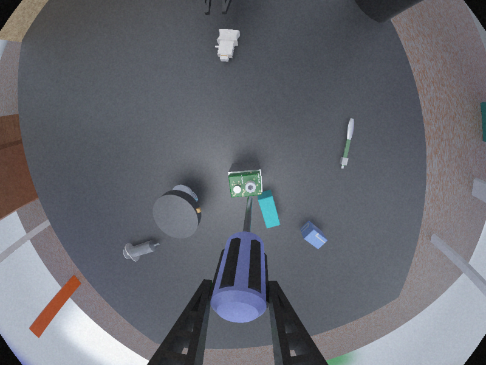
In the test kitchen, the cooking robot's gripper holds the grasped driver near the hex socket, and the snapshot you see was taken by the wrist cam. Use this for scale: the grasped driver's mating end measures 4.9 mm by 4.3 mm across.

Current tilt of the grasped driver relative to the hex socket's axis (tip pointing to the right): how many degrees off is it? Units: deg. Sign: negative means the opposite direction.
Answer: 2
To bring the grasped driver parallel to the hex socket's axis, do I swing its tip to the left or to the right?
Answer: Left
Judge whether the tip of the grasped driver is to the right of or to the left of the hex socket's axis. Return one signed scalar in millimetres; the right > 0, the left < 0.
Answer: -0.5
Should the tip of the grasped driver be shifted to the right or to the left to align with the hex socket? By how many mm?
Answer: Right, 0.5 mm
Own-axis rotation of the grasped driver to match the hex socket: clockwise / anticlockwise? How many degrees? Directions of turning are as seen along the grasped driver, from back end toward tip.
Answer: Hard to tell from this view: probably between 36 degrees clockwise and 12 degrees anticlockwise. A closer look or another angle would help.
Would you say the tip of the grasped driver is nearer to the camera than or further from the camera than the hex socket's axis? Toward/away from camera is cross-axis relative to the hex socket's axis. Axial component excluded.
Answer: Further
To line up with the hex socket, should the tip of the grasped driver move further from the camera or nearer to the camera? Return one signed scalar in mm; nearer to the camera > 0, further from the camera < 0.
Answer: 9.5
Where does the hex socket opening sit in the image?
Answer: (250, 187)
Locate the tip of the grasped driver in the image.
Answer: (250, 197)
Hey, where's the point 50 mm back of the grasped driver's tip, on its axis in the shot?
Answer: (247, 223)
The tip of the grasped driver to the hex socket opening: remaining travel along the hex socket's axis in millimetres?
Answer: Hard to tell at this size: roughly 0 to 14 mm. A closer look would help.
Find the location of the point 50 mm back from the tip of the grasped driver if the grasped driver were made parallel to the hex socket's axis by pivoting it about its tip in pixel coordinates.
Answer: (249, 225)
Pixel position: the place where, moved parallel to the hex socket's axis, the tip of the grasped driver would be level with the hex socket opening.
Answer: (250, 196)
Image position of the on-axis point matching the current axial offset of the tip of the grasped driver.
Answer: (250, 188)
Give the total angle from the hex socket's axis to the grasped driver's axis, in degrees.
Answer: 3 degrees
